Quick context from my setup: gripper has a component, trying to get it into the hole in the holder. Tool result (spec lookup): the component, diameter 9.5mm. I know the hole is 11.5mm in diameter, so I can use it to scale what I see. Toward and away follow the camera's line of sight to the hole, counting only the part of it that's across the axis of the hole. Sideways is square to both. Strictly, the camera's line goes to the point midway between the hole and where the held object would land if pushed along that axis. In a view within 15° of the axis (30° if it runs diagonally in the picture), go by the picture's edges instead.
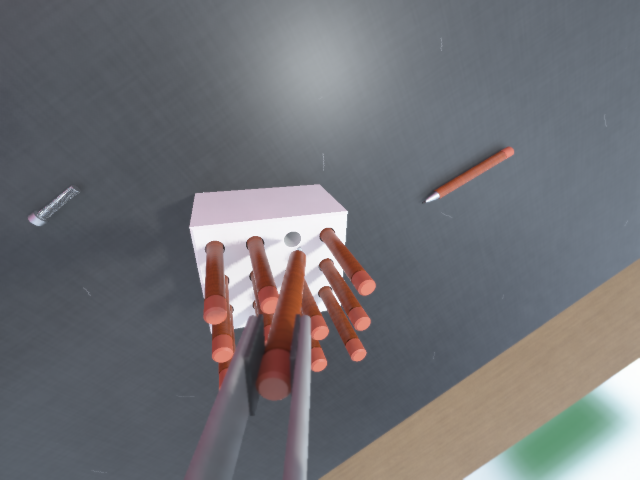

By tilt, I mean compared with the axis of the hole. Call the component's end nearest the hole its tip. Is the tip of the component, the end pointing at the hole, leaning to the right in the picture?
Yes

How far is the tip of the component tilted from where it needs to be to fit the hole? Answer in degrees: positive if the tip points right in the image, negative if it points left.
+13°

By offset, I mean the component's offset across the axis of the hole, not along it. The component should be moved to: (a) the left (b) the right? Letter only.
a

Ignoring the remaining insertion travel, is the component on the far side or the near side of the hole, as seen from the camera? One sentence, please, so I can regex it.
It is on the near side.

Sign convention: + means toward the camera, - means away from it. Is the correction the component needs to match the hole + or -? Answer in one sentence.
The correction is -.

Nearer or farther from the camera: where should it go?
farther

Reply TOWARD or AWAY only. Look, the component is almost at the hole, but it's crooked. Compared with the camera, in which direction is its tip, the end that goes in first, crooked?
AWAY

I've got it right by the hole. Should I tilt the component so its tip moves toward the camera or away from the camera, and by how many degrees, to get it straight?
Tip toward the camera, 15°
